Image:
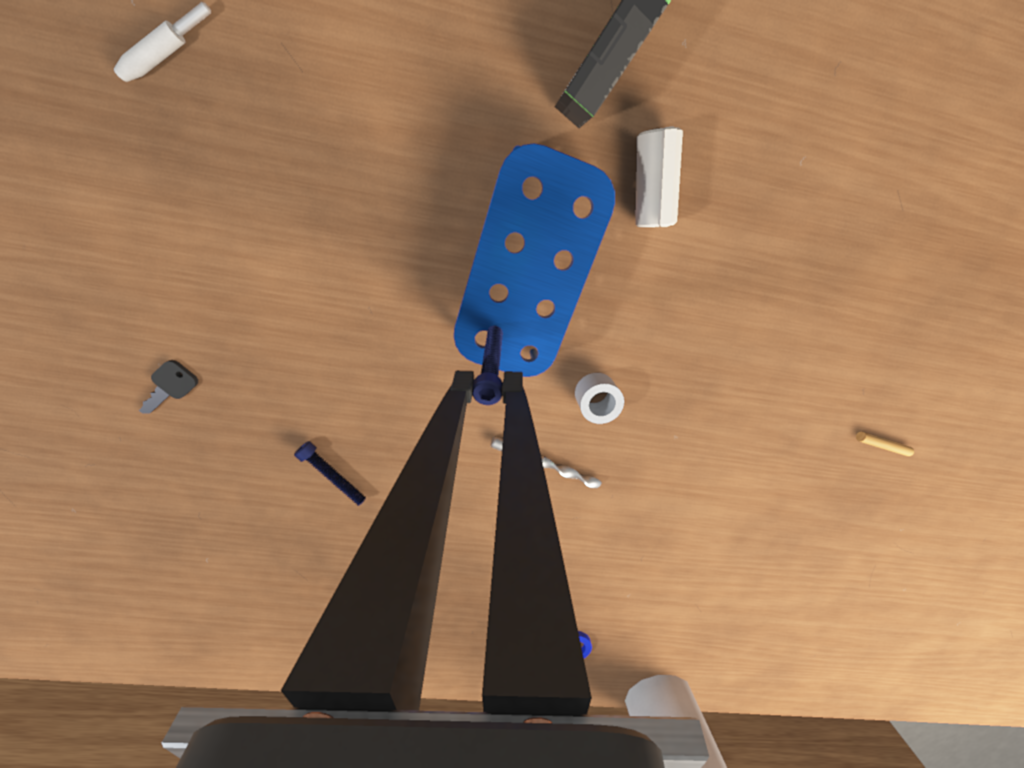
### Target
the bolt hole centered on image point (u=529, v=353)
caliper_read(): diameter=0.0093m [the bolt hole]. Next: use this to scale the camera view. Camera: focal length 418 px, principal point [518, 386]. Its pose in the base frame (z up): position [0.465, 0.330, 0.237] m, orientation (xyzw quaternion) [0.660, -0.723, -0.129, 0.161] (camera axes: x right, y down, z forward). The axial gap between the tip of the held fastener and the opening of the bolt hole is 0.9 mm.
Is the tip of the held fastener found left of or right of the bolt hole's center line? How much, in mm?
15 mm left
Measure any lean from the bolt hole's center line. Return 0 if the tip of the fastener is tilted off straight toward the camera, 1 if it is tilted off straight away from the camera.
0
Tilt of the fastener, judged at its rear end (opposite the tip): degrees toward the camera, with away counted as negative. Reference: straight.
-11°
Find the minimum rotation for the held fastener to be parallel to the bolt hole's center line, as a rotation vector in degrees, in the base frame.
[5, 11, 0]
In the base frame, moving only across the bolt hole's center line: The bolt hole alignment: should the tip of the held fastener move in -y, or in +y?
-y
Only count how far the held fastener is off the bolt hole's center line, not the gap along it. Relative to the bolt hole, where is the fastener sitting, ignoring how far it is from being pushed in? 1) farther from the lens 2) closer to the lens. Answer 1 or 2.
2
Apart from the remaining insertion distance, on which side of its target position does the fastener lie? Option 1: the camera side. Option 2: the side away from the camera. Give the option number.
1
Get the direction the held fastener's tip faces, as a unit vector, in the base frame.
[0.20, -0.09, -0.98]
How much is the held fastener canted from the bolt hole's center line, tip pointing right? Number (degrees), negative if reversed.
6
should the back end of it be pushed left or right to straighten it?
right
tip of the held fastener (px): [495, 332]
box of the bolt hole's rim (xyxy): [520, 345, 538, 362]
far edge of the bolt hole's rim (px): [530, 362]
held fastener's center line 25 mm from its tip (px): [491, 358]
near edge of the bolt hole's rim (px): [528, 345]
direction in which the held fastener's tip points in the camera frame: [0.02, -0.58, 0.82]
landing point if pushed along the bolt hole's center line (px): [495, 331]
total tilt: 13°
